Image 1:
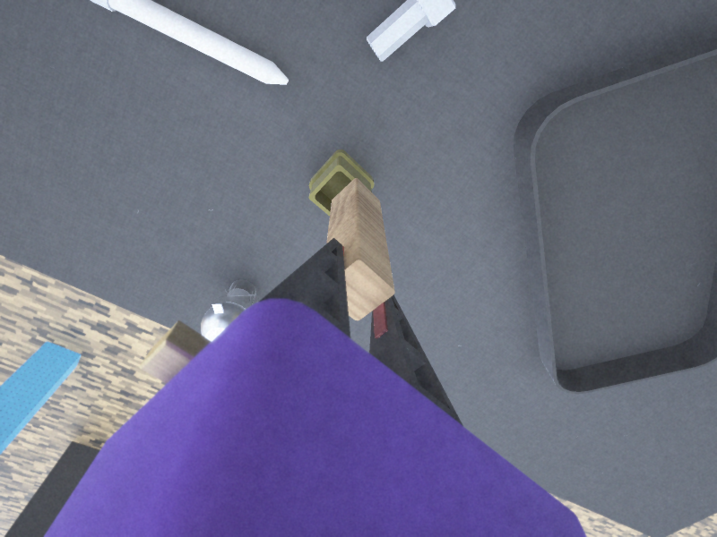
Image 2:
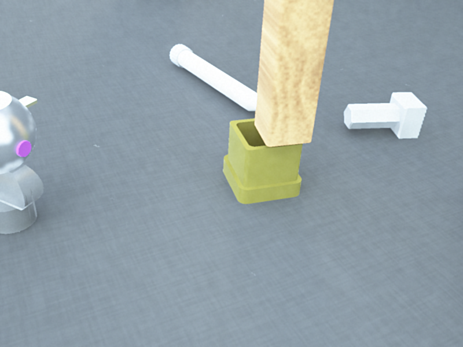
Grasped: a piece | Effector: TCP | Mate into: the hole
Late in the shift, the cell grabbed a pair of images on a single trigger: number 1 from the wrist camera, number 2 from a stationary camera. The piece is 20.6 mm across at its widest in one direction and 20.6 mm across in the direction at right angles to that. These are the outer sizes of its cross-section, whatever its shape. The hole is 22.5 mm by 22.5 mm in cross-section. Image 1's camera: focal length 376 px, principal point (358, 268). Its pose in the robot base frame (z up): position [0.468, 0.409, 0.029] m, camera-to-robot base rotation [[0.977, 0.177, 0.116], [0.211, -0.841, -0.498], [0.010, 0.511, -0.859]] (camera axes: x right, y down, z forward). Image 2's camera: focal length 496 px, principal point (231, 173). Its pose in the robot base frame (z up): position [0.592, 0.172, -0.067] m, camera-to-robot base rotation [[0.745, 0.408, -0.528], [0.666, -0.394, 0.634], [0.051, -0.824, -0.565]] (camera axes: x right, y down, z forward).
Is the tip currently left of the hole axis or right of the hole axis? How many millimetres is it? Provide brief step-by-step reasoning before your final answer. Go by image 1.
Tip at (355, 201), hole at (340, 196)
Gap along the axis ≈ 3.6 mm
Pushed straight in, it lands at (355, 199)
Its miss has a component of 15.4 px right
Scale that way ≈ 1.73 px/mm
Offset = 15.4 / 1.73 = 8.9 mm
Final answer: 8.9 mm right
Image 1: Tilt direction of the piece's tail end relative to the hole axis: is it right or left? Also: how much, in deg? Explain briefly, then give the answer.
Tip at (355, 201)
50 mm back along its center line: (356, 243)
If it were straight, that would be at (356, 240)
The difference has a component of 0.7 px right
At about 2.18 px/mm, that's 0.7 / 2.18 = 0.3 mm
Its tail end leans asin(0.3 / 50) = 0° that way
Final answer: 0°
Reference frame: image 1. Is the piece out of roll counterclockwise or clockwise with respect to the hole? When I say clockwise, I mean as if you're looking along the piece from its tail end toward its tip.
clockwise
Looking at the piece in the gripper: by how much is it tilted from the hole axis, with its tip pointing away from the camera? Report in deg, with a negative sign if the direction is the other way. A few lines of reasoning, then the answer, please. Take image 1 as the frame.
Tip at (355, 201)
50 mm back along its center line: (356, 243)
If it were straight, that would be at (356, 240)
The difference has a component of 2.4 px farther from the camera
At about 1.95 px/mm, that's 2.4 / 1.95 = 1.2 mm
Its tail end leans asin(1.2 / 50) = 1° that way, so its tip points closer to the camera
Final answer: -1
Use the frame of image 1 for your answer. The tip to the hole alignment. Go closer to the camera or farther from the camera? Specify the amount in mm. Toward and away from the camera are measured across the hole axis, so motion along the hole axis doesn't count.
1.3 mm closer
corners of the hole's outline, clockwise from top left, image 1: (339, 169), (368, 195), (341, 221), (312, 197)
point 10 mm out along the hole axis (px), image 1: (339, 202)
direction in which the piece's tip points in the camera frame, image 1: [-0.01, -0.53, 0.85]
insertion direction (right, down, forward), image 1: [-0.01, -0.51, 0.86]
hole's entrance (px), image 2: (265, 132)
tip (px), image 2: (282, 132)
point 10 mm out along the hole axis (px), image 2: (267, 112)
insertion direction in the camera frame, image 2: [-0.05, 0.82, 0.56]
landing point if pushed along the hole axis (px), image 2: (281, 139)
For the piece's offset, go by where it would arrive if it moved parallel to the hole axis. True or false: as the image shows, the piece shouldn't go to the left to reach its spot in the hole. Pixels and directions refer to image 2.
False
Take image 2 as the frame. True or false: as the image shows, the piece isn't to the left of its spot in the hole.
True
